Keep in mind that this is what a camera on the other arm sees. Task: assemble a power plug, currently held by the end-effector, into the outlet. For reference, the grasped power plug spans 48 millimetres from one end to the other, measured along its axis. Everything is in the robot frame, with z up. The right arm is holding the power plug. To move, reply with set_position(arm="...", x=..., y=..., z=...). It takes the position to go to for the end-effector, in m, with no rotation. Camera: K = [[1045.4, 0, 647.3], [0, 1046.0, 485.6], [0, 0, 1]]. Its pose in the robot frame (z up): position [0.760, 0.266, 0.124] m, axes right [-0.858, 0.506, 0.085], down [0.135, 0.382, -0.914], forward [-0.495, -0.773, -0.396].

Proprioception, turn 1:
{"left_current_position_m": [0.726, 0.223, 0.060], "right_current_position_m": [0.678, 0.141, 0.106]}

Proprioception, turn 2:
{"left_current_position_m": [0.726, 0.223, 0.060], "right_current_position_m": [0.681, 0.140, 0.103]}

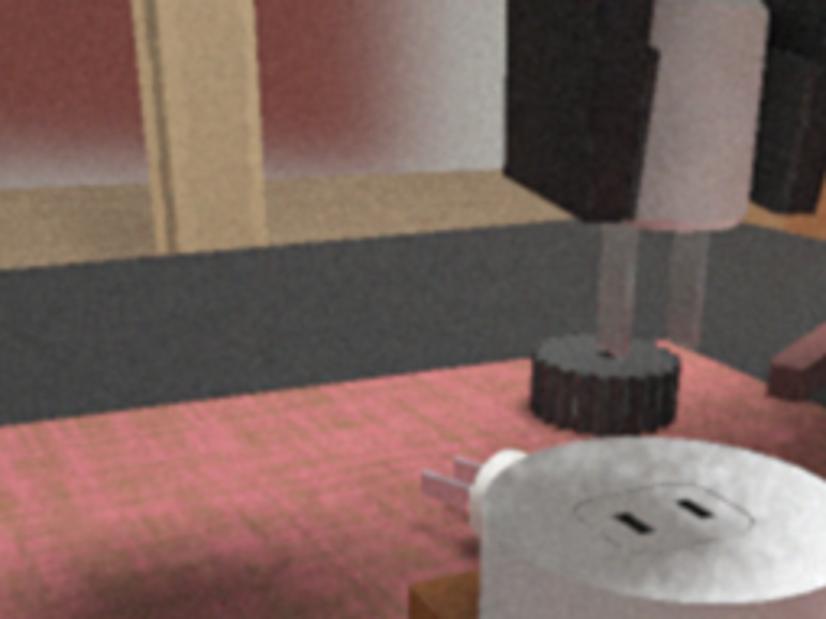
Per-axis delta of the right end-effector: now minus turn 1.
[0.003, -0.001, -0.003]
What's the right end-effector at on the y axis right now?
0.140 m
